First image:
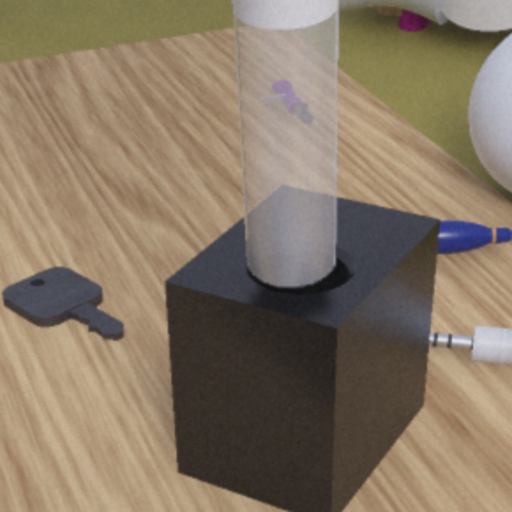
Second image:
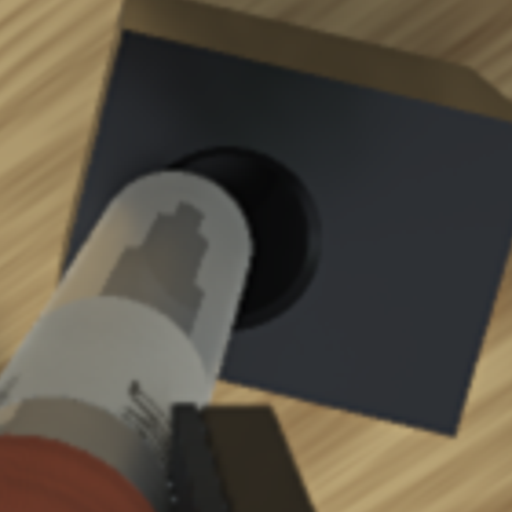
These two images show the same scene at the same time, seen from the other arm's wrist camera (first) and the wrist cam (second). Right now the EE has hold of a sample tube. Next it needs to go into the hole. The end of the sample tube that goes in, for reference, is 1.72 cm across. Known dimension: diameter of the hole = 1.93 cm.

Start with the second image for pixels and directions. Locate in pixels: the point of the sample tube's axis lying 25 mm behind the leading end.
x=147, y=305

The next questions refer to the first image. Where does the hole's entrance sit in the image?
x=300, y=266

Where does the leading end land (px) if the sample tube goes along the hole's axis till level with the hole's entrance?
x=291, y=280

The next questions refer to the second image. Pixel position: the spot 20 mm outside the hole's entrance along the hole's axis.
x=235, y=286

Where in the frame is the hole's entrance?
x=226, y=239

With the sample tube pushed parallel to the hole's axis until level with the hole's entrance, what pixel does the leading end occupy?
x=174, y=235

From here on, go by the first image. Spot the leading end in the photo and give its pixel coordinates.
x=291, y=263

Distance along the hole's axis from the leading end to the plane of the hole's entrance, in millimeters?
3.8 mm

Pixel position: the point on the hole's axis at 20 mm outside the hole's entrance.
x=301, y=173

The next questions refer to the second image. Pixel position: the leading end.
x=175, y=243

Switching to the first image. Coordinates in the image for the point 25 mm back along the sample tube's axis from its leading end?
x=288, y=149

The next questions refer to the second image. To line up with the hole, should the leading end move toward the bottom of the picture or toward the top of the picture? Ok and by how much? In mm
0.4 mm down

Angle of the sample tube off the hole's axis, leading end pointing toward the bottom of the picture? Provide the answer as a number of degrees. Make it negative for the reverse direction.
-1

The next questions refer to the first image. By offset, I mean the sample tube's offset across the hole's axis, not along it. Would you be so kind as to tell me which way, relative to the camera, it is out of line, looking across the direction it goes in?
Toward the camera

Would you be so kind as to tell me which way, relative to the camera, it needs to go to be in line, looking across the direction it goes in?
Away from the camera
